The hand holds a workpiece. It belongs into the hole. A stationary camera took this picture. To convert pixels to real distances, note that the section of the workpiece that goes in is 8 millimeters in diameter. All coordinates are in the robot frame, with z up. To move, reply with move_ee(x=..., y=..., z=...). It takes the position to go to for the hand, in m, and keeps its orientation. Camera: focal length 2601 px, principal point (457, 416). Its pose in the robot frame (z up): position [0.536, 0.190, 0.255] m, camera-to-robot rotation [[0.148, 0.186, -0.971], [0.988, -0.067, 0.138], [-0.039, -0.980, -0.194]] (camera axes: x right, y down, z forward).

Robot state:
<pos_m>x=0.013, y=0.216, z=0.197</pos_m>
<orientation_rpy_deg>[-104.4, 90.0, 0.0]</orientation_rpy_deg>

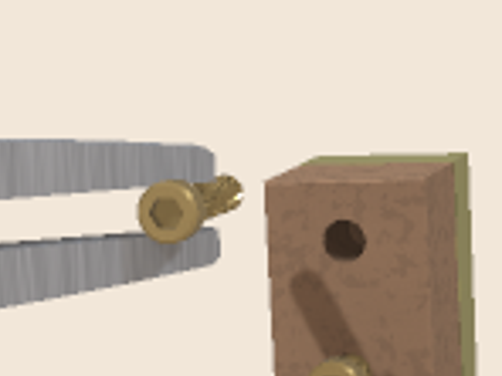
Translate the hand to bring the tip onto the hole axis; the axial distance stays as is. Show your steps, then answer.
Now at x=0.013, y=0.216, z=0.197
Move by x=0.007, y=0.019, z=-0.013
x: 0.013 + 0.007 = 0.020
y: 0.216 + 0.019 = 0.235
z: 0.197 - 0.013 = 0.184
Answer: move_ee(x=0.020, y=0.235, z=0.184)
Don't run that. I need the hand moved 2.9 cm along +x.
move_ee(x=0.042, y=0.216, z=0.197)
